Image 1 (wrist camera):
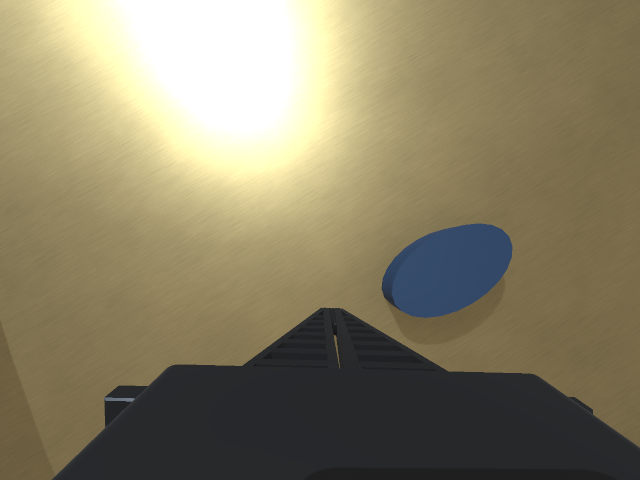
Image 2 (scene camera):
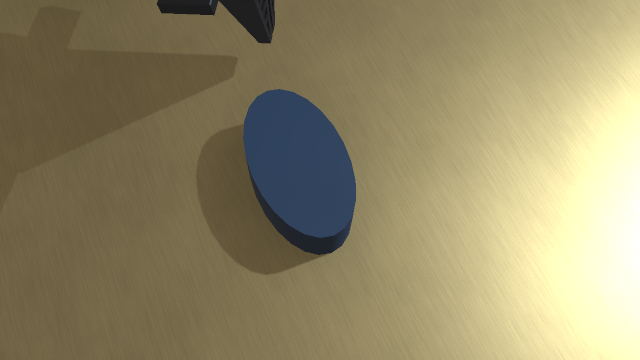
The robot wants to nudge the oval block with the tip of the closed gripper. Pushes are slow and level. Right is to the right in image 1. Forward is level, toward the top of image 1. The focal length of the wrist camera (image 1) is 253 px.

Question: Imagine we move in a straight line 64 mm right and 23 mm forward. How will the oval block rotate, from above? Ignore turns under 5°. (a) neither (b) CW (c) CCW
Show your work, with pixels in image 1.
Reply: The push goes from [331, 313] to [428, 277].
In image 1, it goes mostly right.
The center of mass is at [442, 268]. Projected to the push's height, it's at [448, 269].
The push's line passes through the center of mass.
Pushing right, through the center of mass, slides it with almost no turn.
Answer: a

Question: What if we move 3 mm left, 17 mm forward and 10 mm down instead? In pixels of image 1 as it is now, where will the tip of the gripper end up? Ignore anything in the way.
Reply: [325, 283]

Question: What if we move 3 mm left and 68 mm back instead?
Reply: [326, 423]

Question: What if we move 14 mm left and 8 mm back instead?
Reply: [309, 325]

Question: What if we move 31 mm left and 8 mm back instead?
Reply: [283, 325]
